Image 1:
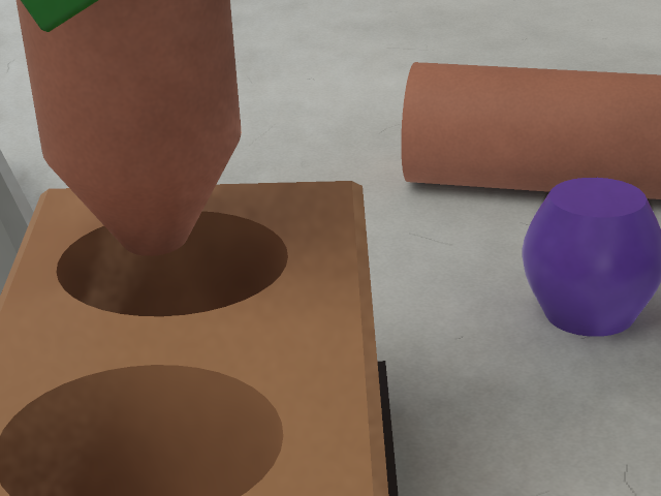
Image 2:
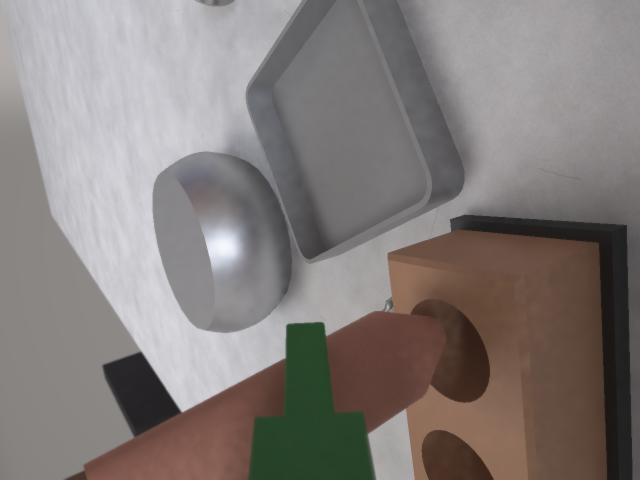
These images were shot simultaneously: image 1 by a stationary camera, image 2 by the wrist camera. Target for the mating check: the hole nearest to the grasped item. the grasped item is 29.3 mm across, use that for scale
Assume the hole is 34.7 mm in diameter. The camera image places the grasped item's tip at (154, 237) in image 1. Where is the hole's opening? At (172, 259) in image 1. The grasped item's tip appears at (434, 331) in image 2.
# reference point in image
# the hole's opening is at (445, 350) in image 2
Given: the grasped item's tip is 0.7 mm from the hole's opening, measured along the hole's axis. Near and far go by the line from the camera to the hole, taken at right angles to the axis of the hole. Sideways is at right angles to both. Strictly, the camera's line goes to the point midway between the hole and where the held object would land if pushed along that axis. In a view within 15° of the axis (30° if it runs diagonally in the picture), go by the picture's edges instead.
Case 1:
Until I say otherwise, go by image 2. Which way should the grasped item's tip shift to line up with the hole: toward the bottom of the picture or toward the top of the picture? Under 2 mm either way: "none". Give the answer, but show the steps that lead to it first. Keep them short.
Tip at (434, 331), hole at (445, 350)
Gap along the axis ≈ 0.7 mm
Pushed straight in, it lands at (435, 330)
Its miss has a component of 22.4 px toward the top of the picture
Scale that way ≈ 3.21 px/mm
Offset = 22.4 / 3.21 = 7.0 mm
Final answer: down
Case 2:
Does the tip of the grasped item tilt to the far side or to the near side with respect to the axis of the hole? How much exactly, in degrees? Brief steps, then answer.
If it were straight, the grasped item would be seen about 50° from end-on
It's seen about 55° from end-on
Its rear end leans 55 - 50 = 5° to the far side, so its tip points to the near side
Final answer: near side, 5 deg
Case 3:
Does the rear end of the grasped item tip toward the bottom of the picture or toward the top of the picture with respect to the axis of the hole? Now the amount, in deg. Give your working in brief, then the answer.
Tip at (434, 331)
50 mm back along its center line: (307, 407)
If it were straight, that would be at (305, 391)
The difference has a component of 15.1 px toward the bottom of the picture
At about 3.77 px/mm, that's 15.1 / 3.77 = 4.0 mm
Its rear end leans asin(4.0 / 50) = 5° that way, so its tip points toward the top of the picture
Final answer: down, 5 deg
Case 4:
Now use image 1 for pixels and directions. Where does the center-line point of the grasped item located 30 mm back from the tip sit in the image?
(132, 60)
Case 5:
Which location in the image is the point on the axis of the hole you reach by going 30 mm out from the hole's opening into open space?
(157, 70)
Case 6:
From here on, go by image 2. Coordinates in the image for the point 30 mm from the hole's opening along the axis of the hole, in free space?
(373, 386)
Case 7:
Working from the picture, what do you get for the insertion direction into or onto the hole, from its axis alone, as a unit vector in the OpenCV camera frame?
[0.82, -0.23, 0.52]
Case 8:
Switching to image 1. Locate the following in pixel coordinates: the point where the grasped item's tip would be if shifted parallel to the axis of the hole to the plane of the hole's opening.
(155, 242)
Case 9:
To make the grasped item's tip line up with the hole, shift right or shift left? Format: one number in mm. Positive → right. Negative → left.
+2.4
